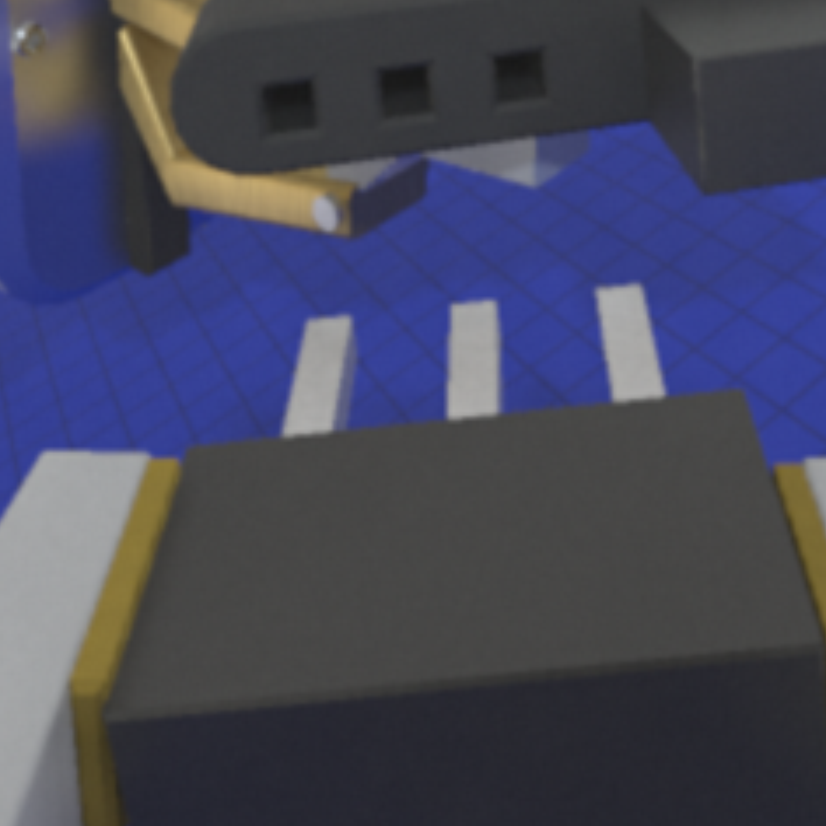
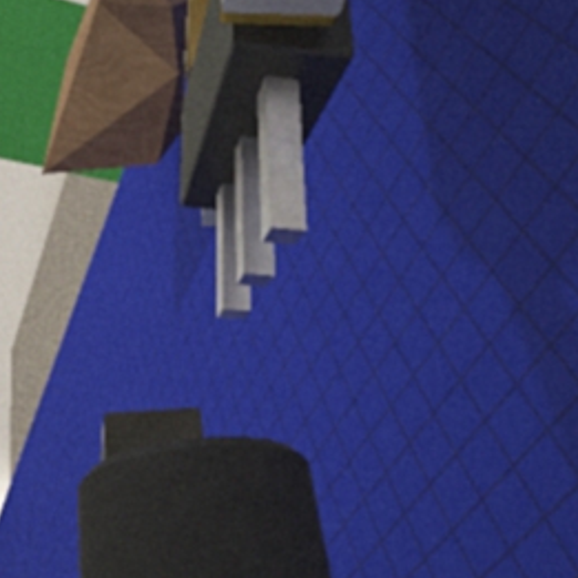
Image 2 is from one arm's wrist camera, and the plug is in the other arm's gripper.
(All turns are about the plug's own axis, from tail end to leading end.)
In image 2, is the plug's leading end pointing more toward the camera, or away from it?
Toward
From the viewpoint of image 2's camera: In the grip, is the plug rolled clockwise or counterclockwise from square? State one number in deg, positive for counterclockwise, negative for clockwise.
-7
